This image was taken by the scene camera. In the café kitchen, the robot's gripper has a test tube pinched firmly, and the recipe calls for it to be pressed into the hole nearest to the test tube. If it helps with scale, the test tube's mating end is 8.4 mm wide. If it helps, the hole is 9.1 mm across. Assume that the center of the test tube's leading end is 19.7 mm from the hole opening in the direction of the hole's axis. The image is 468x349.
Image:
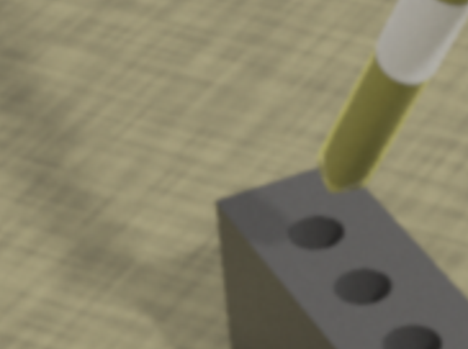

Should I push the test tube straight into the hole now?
Not yet. Tilt the test tube's top 16° to the left and 29° away from the viewer, pivoting on its tip. Move the test tube 4 mm to the right and 1 mm away from the viewer. Then push it straight in.
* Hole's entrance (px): [362, 286]
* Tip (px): [333, 186]
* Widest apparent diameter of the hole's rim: 59 px
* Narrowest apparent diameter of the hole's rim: 36 px
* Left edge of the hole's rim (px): [333, 288]
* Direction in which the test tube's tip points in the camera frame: [-0.30, 0.36, 0.88]
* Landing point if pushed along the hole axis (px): [339, 291]
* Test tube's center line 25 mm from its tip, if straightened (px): [324, 41]
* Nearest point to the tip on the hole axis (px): [357, 182]
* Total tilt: 32°
